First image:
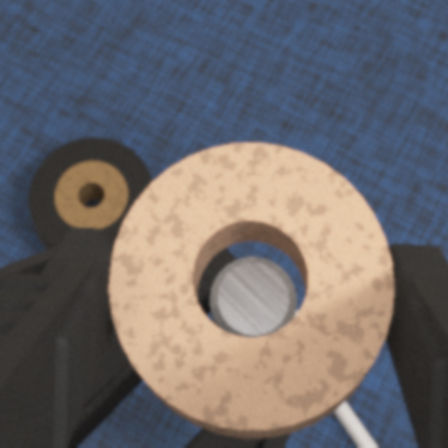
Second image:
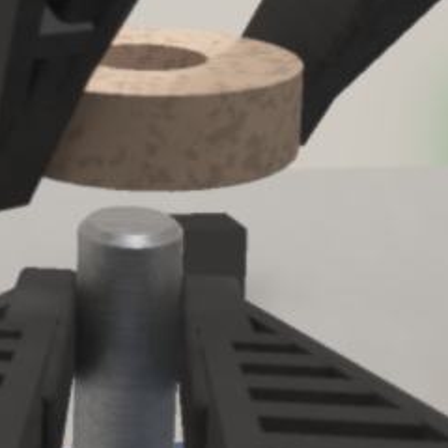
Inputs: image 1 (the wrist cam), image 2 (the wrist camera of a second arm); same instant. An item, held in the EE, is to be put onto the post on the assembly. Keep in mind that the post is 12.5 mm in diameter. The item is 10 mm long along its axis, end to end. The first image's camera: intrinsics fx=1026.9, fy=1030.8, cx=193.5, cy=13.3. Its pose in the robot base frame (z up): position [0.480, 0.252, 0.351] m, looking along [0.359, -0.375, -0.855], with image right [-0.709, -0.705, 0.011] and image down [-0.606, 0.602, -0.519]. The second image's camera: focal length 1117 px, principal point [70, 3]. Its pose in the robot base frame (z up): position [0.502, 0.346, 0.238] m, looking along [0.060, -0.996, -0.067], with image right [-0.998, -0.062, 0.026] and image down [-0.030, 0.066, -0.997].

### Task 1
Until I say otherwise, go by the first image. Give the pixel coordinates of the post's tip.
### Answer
[253, 298]

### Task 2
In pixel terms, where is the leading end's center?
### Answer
[251, 295]

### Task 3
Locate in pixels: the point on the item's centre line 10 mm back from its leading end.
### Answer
[250, 277]

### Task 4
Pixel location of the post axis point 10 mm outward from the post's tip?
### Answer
[254, 281]

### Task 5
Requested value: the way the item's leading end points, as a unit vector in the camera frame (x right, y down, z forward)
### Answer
[0.06, 0.46, 0.89]

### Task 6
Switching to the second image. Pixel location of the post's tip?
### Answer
[130, 219]

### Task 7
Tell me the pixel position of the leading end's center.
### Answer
[141, 141]

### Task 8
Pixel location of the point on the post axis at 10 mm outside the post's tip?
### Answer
[133, 137]

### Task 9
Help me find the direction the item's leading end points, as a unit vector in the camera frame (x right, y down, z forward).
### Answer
[-0.01, 0.99, 0.17]

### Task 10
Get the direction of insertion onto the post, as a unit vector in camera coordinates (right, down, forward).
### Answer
[-0.02, 0.99, 0.14]

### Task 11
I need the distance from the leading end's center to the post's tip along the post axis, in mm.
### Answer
10

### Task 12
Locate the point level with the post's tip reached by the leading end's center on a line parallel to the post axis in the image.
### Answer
[139, 224]

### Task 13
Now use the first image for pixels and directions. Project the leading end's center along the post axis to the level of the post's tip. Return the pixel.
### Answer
[250, 311]

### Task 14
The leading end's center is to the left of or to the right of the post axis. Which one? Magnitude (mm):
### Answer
0 mm

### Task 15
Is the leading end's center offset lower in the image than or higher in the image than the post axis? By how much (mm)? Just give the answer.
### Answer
2 mm lower

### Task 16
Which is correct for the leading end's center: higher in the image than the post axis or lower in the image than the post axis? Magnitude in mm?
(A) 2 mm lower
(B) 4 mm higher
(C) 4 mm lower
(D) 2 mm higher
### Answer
A

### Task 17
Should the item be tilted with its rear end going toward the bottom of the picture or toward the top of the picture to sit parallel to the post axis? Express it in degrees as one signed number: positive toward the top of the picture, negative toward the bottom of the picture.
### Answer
1

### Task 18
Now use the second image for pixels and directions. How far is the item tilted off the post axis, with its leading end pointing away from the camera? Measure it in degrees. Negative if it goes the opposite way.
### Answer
1
